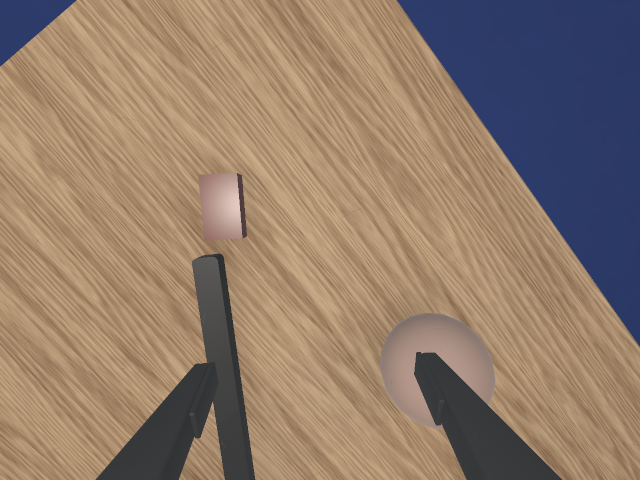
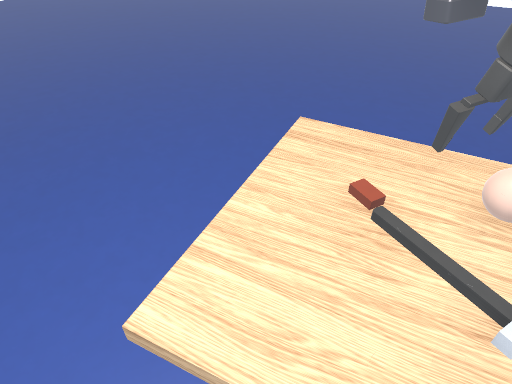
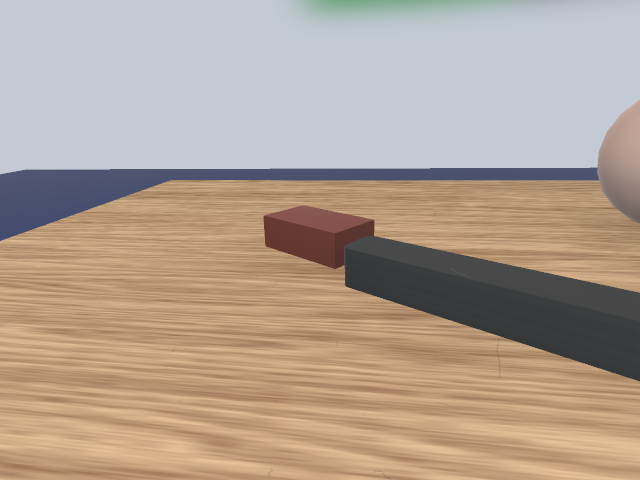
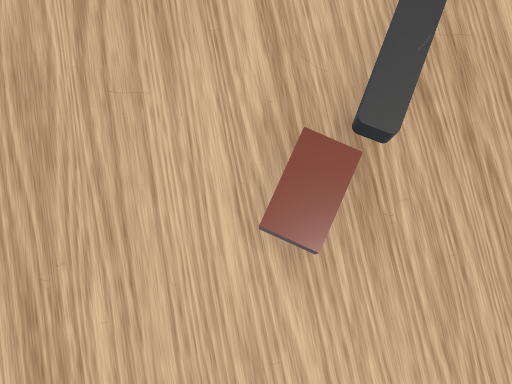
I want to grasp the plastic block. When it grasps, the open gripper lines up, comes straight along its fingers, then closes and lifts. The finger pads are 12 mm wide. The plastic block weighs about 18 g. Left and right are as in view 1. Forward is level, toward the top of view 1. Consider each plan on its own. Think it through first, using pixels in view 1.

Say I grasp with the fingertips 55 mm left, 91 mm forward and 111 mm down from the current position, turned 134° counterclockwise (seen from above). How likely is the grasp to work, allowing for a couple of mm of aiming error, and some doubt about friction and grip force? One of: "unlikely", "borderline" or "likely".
Open fingertips: (197, 133) and (279, 211)
Their height above the table: 8 mm
Way in: clear.
The fingers overlap it by 8 mm from their tips.
They only catch its edge, so the first finger pushes it aside.
Answer: unlikely

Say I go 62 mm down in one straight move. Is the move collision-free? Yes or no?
Path of the gripper's tip: (316, 367) to (314, 315)
Height above the table: 119 mm to 57 mm
Nothing is in the way.
Answer: Yes

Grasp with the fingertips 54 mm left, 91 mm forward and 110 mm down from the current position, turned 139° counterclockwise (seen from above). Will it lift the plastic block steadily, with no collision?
Open fingertips: (194, 136) and (282, 207)
Their height above the table: 9 mm
Way in: clear.
The fingers overlap it by 7 mm from their tips.
They meet a corner or a slope.
That's too steep for friction to hold.
Answer: No.

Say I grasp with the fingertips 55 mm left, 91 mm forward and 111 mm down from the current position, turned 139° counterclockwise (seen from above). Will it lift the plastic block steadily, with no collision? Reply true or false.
Open fingertips: (194, 136) and (282, 207)
Their height above the table: 8 mm
Way in: clear.
The fingers overlap it by 7 mm from their tips.
They meet a corner or a slope.
That's too steep for friction to hold.
Answer: false

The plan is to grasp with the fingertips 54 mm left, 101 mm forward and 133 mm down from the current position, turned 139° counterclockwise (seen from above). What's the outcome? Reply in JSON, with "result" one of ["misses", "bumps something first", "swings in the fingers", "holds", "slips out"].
Open fingertips: (204, 130) and (285, 195)
Their height above the table: -14 mm
Way in: a finger hits the table at (204, 114).
Answer: {"result": "bumps something first"}

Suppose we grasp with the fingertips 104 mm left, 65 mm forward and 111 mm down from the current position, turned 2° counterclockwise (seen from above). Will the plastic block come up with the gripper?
Open fingertips: (117, 212) and (228, 205)
Their height above the table: 8 mm
Way in: a finger hits the plastic block at (228, 215).
Answer: No

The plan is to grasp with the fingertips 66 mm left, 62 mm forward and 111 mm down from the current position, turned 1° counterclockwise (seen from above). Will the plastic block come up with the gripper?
Open fingertips: (169, 215) and (279, 210)
Their height above the table: 8 mm
Way in: clear.
The fingers overlap it by 10 mm from their tips.
Width at the pads: 27 mm
Once gripped, the pads press on it head-on.
Weight: about 18 g
Center of mass: (223, 207)
The pads can hold that.
Answer: Yes.
